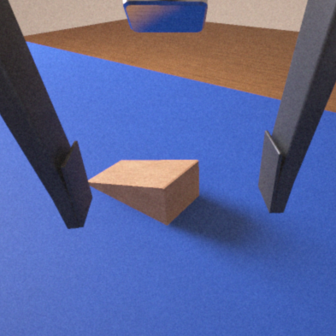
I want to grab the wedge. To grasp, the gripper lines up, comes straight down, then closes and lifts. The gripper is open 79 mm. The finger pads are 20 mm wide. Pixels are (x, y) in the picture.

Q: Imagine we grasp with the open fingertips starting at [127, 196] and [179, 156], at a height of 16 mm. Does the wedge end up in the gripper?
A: Yes.
